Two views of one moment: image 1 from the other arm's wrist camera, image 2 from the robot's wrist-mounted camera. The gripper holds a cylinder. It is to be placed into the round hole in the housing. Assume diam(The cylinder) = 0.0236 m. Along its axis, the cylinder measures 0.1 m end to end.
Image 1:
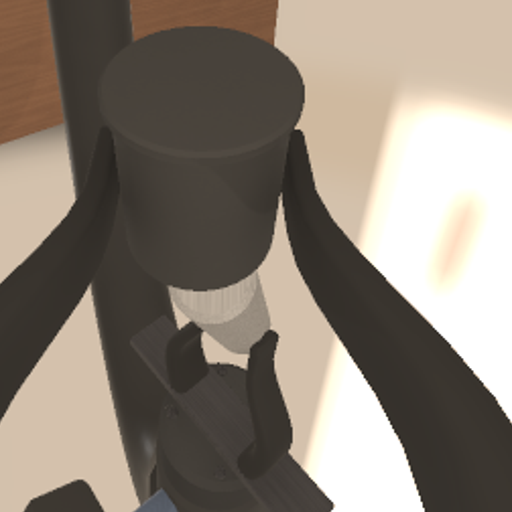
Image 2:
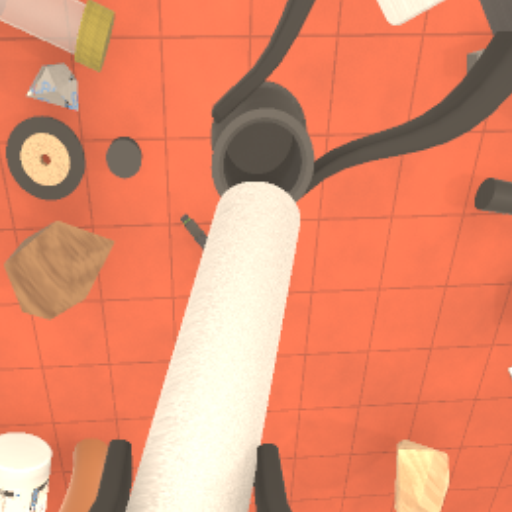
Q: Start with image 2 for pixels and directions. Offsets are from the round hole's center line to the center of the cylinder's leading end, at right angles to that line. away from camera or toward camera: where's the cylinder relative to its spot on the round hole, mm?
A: away from camera, 4.8 mm
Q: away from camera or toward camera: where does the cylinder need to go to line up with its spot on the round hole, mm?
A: toward camera, 4.8 mm
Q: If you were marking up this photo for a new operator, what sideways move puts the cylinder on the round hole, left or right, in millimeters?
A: Right, 2.7 mm
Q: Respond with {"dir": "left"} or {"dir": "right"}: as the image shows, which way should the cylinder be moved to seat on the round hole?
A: {"dir": "right"}
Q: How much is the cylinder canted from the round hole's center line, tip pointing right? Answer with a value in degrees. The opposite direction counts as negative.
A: +13
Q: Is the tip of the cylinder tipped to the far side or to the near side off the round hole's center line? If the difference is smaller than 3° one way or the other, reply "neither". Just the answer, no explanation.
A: near side
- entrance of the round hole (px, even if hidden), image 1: (200, 225)
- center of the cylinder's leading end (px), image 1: (211, 274)
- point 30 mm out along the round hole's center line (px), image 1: (199, 296)
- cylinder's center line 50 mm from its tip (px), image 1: (230, 305)
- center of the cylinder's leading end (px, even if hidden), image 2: (258, 214)
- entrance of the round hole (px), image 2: (262, 166)
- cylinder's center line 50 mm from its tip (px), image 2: (225, 354)
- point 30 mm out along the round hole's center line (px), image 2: (266, 198)
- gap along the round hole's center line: 27.6 mm
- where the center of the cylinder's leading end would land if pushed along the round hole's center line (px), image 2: (255, 184)
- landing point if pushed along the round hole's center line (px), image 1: (213, 208)
